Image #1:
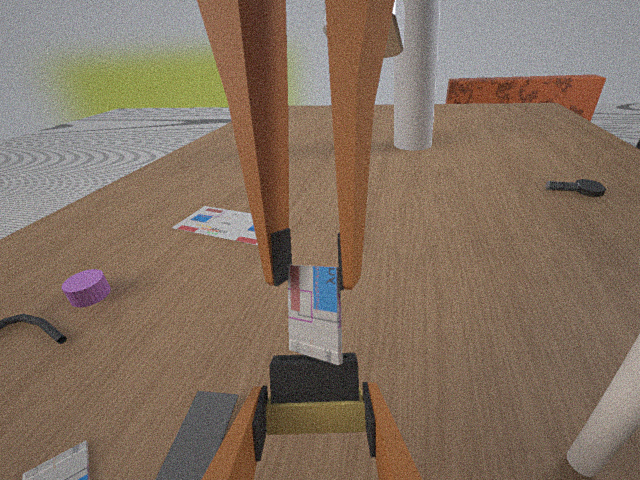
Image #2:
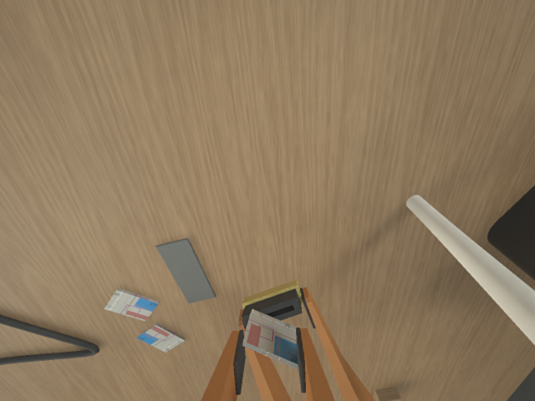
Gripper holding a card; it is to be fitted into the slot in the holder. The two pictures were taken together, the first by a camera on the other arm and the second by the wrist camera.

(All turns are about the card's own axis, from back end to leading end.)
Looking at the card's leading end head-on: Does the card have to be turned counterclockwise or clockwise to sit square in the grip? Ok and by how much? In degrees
24° clockwise
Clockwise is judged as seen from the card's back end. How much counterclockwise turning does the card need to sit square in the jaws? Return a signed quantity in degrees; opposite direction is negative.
24
